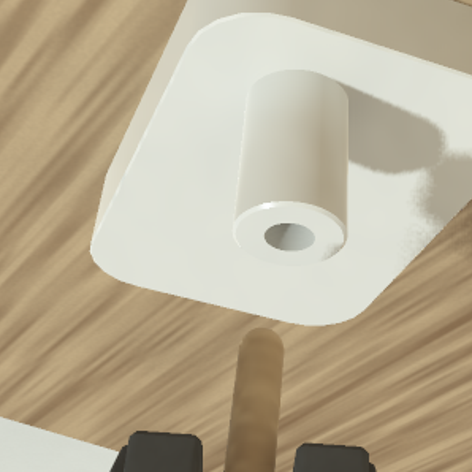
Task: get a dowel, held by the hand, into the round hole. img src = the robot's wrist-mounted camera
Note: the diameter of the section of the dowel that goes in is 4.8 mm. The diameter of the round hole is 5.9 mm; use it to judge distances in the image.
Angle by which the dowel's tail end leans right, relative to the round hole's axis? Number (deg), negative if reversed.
-1
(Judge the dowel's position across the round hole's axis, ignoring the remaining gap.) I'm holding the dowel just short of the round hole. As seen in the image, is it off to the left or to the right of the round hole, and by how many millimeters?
To the left, 2.2 mm
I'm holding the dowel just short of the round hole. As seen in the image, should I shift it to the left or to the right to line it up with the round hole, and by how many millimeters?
To the right, 2.2 mm
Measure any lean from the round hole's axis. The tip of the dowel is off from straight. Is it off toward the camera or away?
away
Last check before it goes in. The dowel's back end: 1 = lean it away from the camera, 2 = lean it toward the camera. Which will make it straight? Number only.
1
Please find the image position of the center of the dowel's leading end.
(263, 332)
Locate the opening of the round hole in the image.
(289, 237)
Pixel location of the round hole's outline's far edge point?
(288, 251)
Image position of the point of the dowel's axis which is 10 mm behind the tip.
(254, 417)
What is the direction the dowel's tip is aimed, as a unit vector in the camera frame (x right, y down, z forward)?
[0.06, -0.58, 0.81]
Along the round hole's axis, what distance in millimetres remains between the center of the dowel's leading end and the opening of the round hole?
11.4 mm
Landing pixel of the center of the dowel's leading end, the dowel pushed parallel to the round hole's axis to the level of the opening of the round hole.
(270, 240)
